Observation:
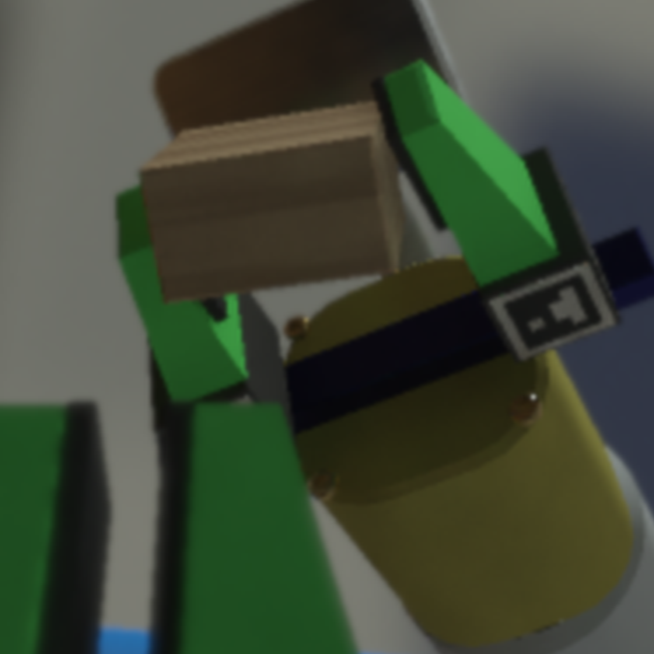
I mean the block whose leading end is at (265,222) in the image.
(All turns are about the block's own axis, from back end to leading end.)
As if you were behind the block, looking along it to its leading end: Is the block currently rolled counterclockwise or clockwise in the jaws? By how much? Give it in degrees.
14.7 degrees counterclockwise
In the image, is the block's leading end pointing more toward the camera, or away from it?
Toward
